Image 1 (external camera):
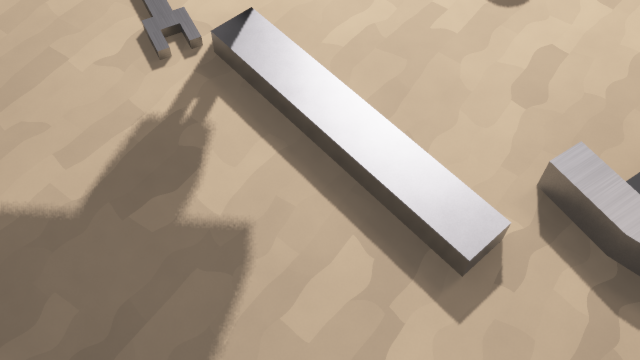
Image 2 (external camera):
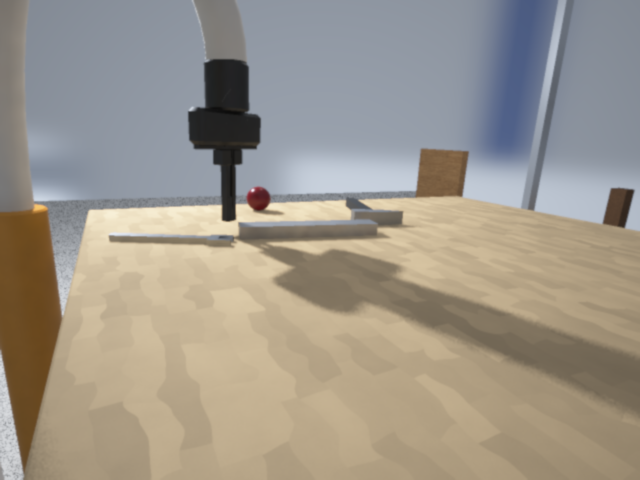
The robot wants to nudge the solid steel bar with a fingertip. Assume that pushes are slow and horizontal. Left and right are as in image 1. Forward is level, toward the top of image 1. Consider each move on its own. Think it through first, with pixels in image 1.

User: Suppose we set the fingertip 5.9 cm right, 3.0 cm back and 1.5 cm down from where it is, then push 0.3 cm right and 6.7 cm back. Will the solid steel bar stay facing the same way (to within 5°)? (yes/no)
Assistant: Center of mass: (345, 127)
Path: (332, 40) to (339, 119)
Looking along the push, its line passes 0.3 cm right of the center of mass.
The fingertip meets that side 51° from head-on, so it slides along it, and the force ends up right of the center of mass.
That turns it counterclockwise.
Answer: no

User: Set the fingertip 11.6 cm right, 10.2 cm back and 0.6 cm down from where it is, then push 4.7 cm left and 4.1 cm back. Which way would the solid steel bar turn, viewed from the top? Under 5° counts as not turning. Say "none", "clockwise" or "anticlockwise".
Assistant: Center of mass: (345, 127)
Path: (429, 118) to (353, 175)
Looking along the push, its line passes 3.0 cm left of the center of mass.
Pushing on the left turns it clockwise.
Answer: clockwise

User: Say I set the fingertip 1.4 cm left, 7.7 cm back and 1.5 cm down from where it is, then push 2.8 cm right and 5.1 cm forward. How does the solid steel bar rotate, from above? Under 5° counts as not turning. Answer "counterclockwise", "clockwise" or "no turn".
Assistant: Center of mass: (345, 127)
Path: (217, 93) to (265, 35)
Looking along the push, its line passes 8.4 cm left of the center of mass.
Pushing on the left turns it clockwise.
Answer: clockwise

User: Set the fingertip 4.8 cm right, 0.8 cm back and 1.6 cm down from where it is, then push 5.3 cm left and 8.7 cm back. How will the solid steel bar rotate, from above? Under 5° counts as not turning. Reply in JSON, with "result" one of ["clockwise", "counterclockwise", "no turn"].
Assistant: Center of mass: (345, 127)
Path: (316, 18) to (229, 117)
Looking along the push, its line passes 6.6 cm right of the center of mass.
Pushing on the right turns it counterclockwise.
Answer: {"result": "counterclockwise"}

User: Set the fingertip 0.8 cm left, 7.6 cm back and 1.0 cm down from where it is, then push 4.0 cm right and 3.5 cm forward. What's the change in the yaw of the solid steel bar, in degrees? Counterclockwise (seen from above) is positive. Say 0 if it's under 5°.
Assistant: Center of mass: (345, 127)
Path: (224, 87) to (290, 46)
Looking along the push, its line passes 7.2 cm left of the center of mass.
Pushing on the left turns it clockwise.
Answer: -20
